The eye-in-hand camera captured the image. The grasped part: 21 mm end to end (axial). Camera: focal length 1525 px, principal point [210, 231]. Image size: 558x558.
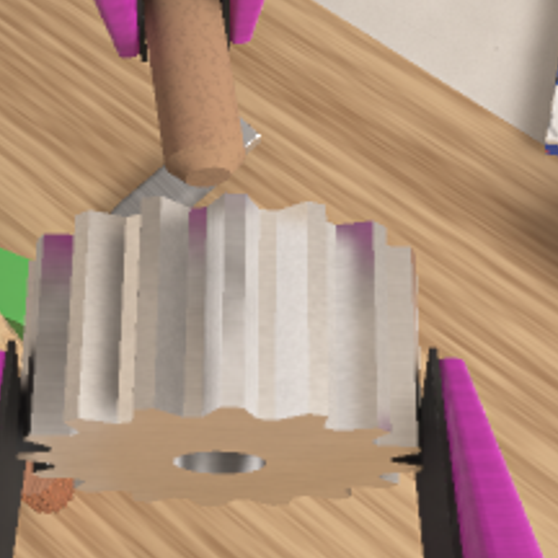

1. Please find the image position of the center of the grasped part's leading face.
[223, 271]
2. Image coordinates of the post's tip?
[208, 177]
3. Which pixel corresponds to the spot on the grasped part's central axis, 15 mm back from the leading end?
[220, 407]
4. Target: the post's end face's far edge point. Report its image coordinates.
[209, 186]
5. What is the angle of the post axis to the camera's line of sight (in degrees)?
66
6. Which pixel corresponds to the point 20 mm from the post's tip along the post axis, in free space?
[234, 346]
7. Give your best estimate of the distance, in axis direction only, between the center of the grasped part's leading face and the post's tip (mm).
12
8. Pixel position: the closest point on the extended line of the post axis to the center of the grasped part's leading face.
[223, 278]
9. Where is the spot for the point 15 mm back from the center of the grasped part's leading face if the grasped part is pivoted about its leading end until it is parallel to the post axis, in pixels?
[244, 405]
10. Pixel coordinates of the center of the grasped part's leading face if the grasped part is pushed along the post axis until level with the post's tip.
[207, 169]
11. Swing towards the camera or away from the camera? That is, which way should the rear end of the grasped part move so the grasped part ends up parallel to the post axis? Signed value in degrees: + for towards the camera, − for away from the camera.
-1
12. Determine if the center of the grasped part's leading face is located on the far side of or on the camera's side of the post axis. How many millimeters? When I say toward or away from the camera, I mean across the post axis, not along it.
2 mm to the camera's side
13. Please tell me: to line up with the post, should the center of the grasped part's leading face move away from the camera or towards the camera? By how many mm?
2 mm away
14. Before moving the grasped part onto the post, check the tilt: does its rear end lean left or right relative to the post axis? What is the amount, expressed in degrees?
9° left
